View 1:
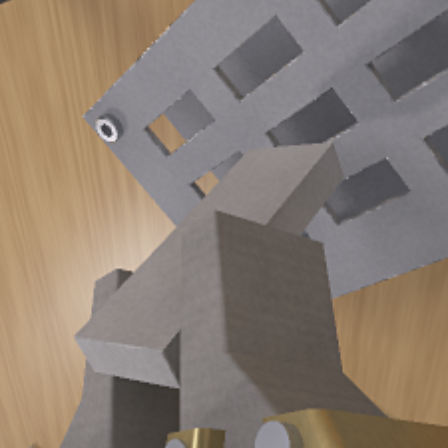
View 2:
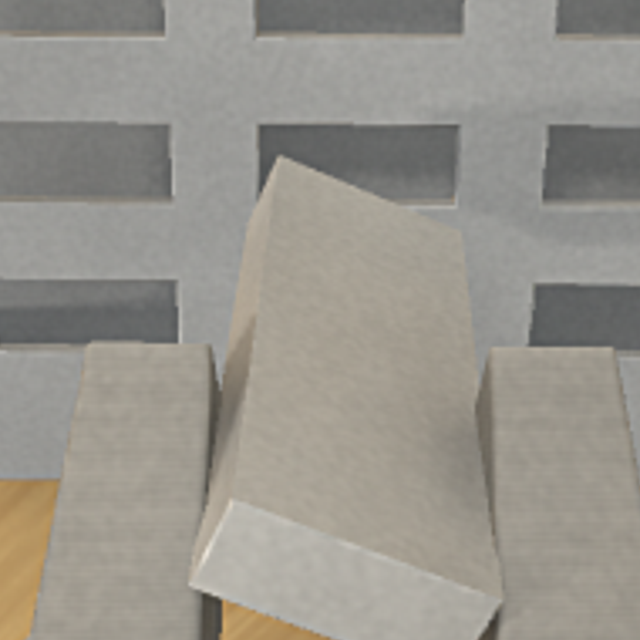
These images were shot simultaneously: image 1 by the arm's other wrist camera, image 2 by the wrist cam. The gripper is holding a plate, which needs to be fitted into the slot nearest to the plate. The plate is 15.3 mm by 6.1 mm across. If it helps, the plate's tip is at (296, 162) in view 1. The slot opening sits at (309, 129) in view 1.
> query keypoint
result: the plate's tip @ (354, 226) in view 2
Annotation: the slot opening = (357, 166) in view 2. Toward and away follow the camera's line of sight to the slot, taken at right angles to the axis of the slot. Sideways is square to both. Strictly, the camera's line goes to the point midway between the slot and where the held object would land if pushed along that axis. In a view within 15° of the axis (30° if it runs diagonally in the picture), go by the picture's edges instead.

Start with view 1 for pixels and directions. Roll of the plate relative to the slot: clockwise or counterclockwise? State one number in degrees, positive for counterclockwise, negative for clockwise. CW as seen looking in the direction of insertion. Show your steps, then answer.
Across its tip, its midline runs from (290, 145) to (301, 178)
Matched to the slot, that would run from (283, 147) to (307, 176)
So it's rolled about 23° clockwise
Answer: -23
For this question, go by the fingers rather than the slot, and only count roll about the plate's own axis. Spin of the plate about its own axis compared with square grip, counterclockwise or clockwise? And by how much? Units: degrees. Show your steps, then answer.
Across its tip, its midline runs from (290, 145) to (301, 178)
Square in the fingers, that would run from (283, 147) to (307, 176)
So it's rolled about 23° clockwise
Answer: clockwise, 23°
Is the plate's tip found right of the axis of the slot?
yes
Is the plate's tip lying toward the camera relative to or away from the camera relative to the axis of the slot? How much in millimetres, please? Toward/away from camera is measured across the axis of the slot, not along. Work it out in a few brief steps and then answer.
View 1: tip at (296, 162), slot at (309, 129)
View 2: tip at (354, 226), slot at (357, 166)
Let g be the gap along the axis, d the offset away from view 1's camera, and s the offset to the right in view 1
s ≈ 1.8 mm
In view 1 it looks 5.2 mm out along the axis: 0.62 g + 0.78 d - 0.01 s = 5.2
In view 2 it looks -0.4 mm across the axis (right is positive): -0.98 d + 0.2 s = -0.4
Solving: g = 7.4 mm, d = 0.8 mm
Answer: away, 0.8 mm
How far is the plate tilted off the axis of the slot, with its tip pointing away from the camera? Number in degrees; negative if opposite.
-1
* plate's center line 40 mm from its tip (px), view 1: (154, 328)
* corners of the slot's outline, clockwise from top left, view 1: (265, 134), (331, 89), (358, 123), (289, 164)
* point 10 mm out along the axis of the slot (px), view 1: (282, 160)
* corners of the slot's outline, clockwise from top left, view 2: (258, 125), (459, 127), (454, 206), (259, 205)
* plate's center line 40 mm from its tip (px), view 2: (347, 526)
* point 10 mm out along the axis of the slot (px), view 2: (359, 217)
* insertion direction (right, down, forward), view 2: [0.02, -0.51, 0.86]
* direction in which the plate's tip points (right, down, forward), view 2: [0.04, -0.51, 0.86]
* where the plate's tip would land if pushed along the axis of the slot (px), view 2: (353, 189)
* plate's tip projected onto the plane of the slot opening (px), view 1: (315, 139)
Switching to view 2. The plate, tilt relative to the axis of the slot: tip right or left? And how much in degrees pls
right, 1°
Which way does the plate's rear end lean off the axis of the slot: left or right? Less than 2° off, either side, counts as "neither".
neither
